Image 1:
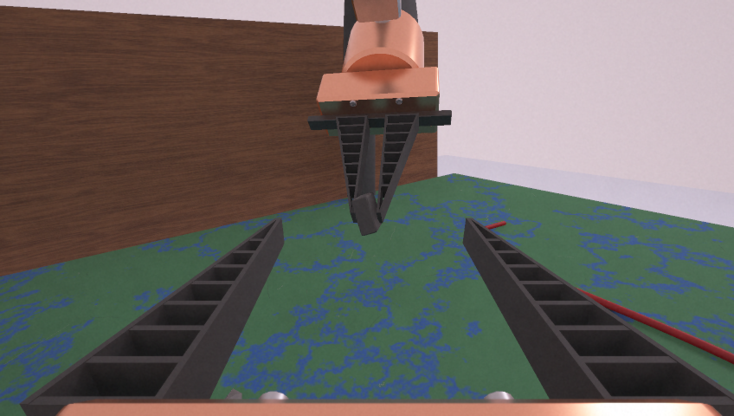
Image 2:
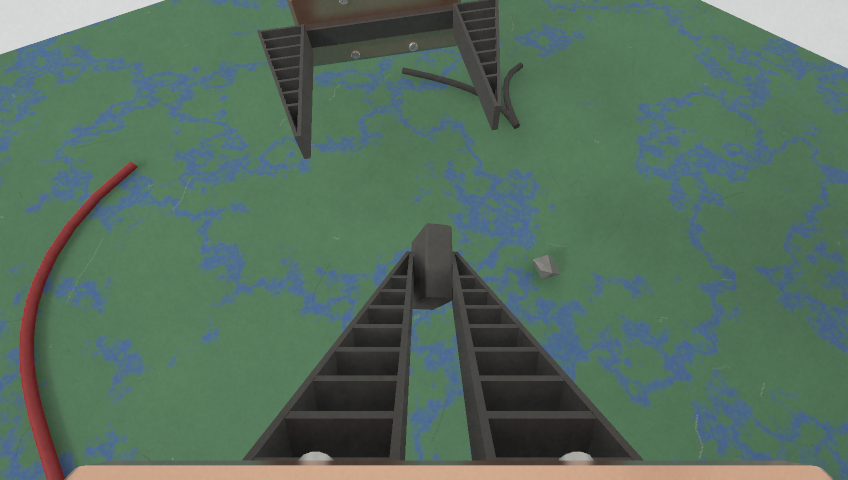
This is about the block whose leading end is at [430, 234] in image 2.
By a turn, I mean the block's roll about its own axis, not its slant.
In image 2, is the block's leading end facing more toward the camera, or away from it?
Away

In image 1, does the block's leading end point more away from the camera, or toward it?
Toward

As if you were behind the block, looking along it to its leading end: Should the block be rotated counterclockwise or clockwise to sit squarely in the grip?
Counterclockwise
